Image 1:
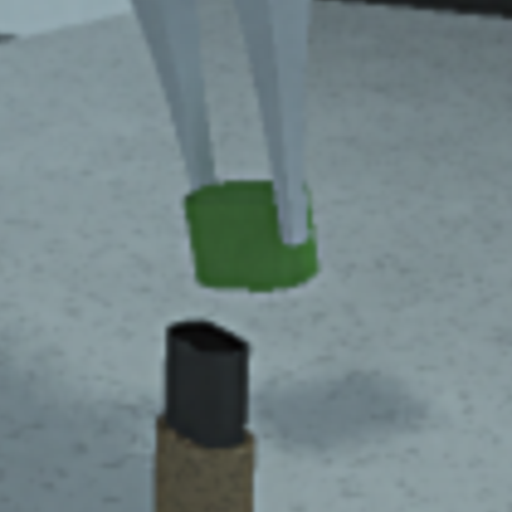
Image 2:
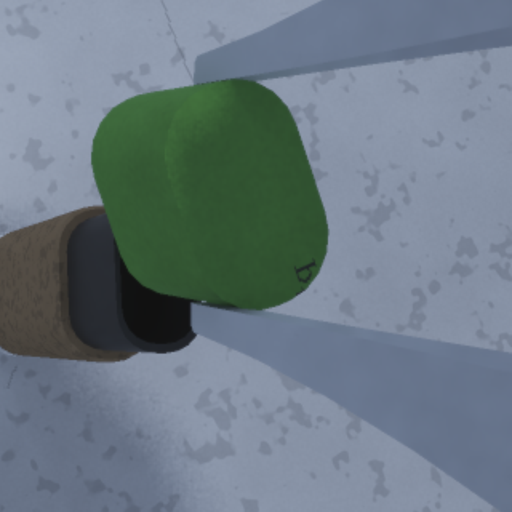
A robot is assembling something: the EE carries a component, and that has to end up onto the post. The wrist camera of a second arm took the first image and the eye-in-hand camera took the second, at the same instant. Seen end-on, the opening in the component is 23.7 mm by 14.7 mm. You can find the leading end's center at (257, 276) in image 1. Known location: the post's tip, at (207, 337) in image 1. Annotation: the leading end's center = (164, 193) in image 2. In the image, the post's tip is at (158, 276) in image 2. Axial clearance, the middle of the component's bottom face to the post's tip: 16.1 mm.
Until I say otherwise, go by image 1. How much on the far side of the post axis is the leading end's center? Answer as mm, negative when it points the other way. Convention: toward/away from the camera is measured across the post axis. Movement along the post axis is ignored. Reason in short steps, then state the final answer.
Image 1: leading end at (257, 276), post at (207, 337)
Image 2: leading end at (164, 193), post at (158, 276)
Let g be the gap along the axis, d the offset away from image 1's camera, and s the offset to the right in image 1
s ≈ 10.3 mm
In image 1 it looks 12.9 mm out along the axis: 0.92 g + 0.39 d - 0.01 s = 12.9
In image 2 it looks 2.4 mm out along the axis: 0.39 g - 0.63 d - 0.67 s = 2.4
Solving: g = 16.2 mm, d = -4.8 mm
So: -4.8

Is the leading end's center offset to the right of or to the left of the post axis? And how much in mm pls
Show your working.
Leading end at (257, 276), post at (207, 337)
Gap along the axis ≈ 16.1 mm
Pushed straight on, it lands at (254, 347)
Its miss has a component of 48.1 px to the right
Scale that way ≈ 4.68 px/mm
Offset = 48.1 / 4.68 = 10.3 mm
So: Right, 10.3 mm

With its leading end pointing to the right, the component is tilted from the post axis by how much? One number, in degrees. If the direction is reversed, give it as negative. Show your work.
Leading end at (257, 276)
10 mm back along its center line: (250, 230)
If it were straight, that would be at (259, 230)
The difference has a component of 8.9 px to the left
At about 4.89 px/mm, that's 8.9 / 4.89 = 1.8 mm
Its back end leans asin(1.8 / 10) = 10° that way, so its leading end points to the right
So: 10

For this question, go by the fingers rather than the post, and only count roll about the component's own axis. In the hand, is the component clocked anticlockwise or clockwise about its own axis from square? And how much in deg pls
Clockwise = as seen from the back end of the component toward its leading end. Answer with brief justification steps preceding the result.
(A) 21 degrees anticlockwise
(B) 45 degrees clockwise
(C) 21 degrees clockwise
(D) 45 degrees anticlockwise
Across its leading end, its midline runs from (205, 273) to (313, 279)
Square in the fingers, that would run from (220, 265) to (297, 287)
So it's rolled about 21° anticlockwise
So: A

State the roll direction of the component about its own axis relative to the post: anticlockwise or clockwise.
Anticlockwise

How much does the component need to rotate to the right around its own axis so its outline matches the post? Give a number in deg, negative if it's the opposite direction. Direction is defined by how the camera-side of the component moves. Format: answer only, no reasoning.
-21

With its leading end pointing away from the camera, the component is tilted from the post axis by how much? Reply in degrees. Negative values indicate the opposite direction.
-2

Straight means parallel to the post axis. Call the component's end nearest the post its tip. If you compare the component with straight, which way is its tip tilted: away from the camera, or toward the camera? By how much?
Toward the camera, 2 degrees
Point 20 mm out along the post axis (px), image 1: (209, 249)
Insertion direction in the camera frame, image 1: [-0.02, 0.92, 0.38]
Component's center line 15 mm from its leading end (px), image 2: (232, 194)
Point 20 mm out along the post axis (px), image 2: (221, 268)
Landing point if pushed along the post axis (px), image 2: (119, 207)

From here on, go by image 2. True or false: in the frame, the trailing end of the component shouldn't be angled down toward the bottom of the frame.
True

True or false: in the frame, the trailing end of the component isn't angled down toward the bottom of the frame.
False
